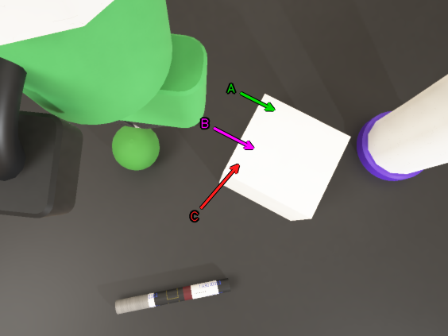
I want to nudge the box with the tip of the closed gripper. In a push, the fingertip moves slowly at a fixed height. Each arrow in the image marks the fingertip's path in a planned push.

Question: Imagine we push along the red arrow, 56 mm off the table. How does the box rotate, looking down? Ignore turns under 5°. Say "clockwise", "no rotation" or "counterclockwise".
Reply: clockwise
